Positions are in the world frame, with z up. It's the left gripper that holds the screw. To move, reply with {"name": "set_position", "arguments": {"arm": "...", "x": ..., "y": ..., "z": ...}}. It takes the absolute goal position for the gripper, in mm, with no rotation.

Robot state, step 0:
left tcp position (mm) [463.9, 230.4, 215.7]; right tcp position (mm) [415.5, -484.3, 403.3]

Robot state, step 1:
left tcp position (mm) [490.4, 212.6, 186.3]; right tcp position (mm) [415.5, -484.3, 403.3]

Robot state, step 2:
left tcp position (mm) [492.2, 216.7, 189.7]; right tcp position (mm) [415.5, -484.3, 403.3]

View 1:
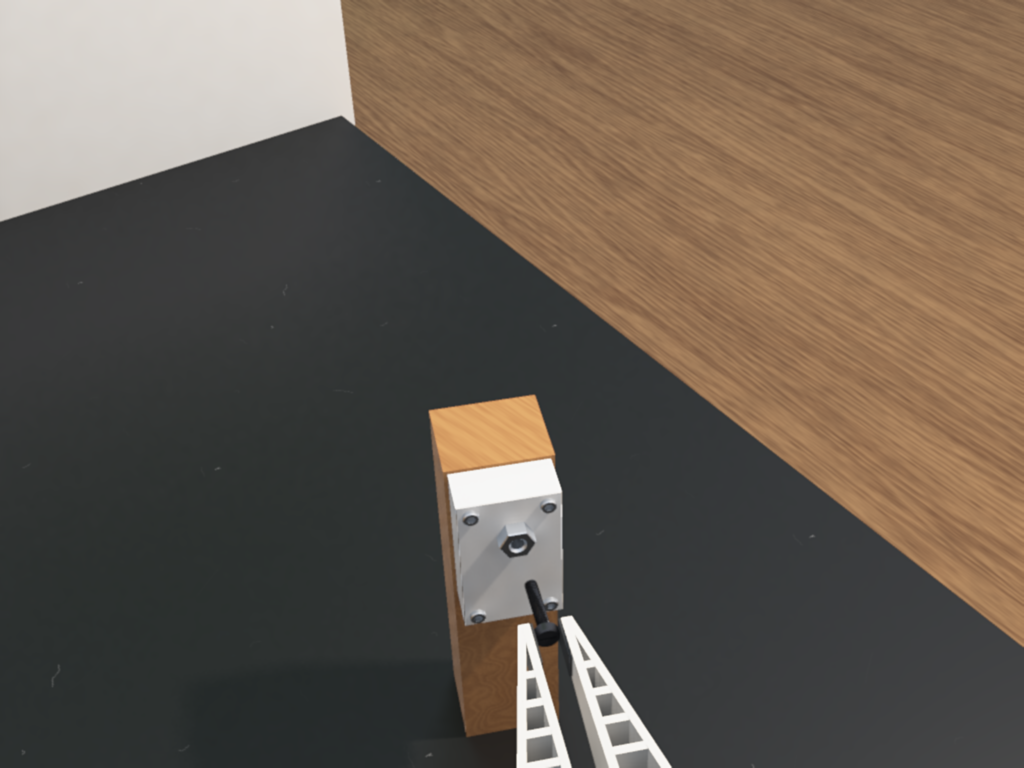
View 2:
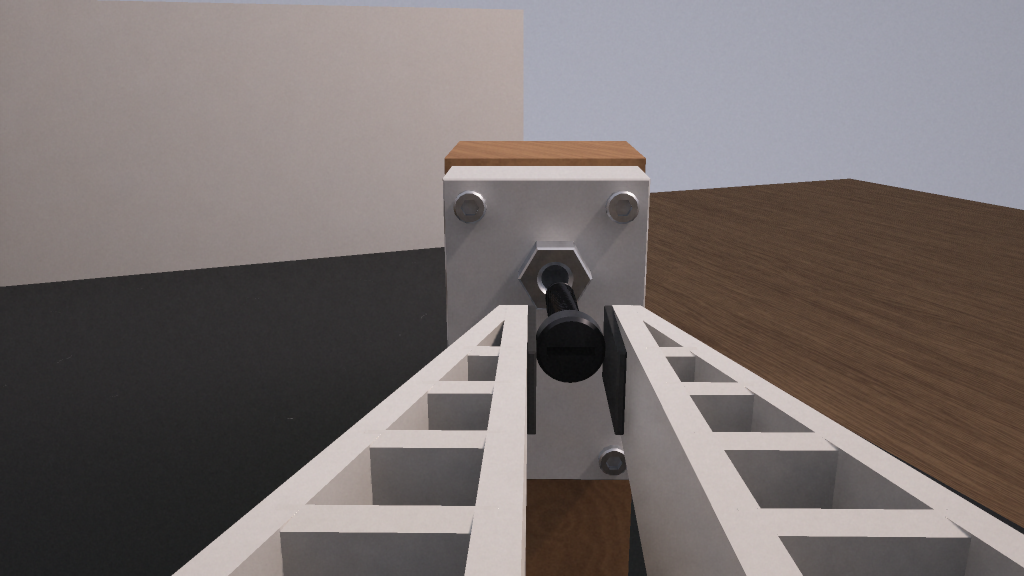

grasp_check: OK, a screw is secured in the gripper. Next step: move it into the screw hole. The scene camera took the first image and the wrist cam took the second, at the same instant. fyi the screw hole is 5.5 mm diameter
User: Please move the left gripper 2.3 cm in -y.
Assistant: {"name": "set_position", "arguments": {"arm": "left", "x": 492.2, "y": 193.7, "z": 189.7}}
